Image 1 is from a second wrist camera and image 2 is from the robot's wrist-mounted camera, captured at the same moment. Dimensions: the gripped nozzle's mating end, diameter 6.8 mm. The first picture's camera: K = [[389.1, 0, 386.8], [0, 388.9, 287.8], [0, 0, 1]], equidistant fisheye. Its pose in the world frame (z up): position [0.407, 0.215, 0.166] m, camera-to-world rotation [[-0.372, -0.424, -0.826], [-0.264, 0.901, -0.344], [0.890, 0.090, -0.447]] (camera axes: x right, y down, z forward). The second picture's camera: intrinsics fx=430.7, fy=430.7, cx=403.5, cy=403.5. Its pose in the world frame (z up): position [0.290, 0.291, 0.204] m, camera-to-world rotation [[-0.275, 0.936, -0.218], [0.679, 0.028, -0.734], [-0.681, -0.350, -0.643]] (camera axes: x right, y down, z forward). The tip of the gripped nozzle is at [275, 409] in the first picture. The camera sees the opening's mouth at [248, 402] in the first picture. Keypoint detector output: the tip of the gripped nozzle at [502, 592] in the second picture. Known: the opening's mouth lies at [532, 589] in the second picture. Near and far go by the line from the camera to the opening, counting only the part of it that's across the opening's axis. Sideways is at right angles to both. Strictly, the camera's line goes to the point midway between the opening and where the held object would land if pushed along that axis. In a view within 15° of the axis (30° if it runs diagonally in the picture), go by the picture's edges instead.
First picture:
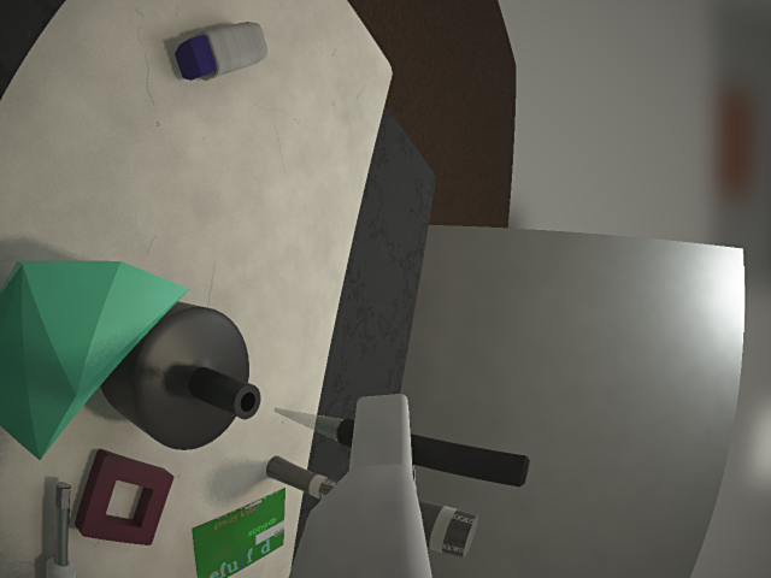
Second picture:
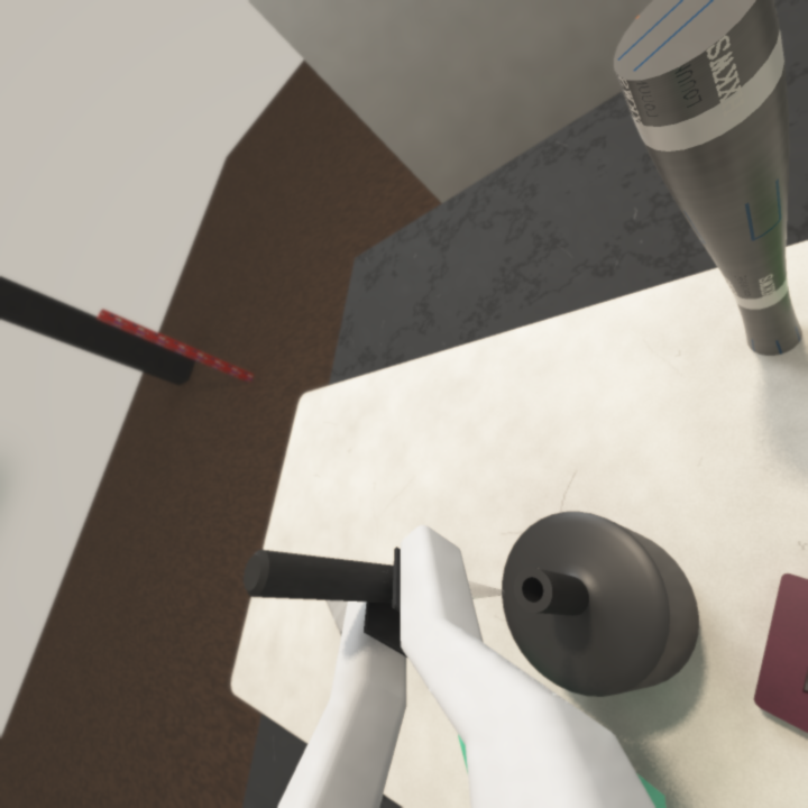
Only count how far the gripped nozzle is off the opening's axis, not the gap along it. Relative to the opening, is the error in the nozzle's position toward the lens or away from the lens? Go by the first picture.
Toward the lens
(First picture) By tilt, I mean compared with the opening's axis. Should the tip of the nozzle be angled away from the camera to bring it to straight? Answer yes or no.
no
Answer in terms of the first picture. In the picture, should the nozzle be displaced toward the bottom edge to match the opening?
Yes
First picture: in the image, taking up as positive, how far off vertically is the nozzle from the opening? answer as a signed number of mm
+1 mm
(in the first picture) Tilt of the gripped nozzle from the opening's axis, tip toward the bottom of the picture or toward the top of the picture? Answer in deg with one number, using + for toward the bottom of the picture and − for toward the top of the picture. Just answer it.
+1
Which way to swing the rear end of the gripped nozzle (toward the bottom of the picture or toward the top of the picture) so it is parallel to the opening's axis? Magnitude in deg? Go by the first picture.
1° down
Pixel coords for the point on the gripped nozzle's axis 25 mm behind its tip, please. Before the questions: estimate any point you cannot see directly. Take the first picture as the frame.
[338, 429]
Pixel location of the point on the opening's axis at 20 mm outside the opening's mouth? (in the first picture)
[290, 418]
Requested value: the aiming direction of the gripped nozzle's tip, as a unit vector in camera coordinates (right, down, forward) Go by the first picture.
[-0.88, -0.06, 0.46]
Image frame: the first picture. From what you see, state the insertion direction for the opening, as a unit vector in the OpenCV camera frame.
[-0.89, -0.09, 0.45]
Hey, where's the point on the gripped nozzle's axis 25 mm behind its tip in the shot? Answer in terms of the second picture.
[448, 588]
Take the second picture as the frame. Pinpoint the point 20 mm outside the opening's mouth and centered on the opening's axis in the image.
[498, 584]
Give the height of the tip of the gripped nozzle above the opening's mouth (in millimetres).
15
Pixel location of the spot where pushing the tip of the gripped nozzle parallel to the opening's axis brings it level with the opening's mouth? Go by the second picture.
[528, 596]
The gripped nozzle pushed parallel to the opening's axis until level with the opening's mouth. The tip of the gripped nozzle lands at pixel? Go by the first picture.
[244, 397]
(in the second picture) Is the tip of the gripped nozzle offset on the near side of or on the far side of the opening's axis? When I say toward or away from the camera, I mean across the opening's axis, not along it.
Far side
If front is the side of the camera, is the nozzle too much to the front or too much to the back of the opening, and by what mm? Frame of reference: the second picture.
Too much to the back, 1 mm.
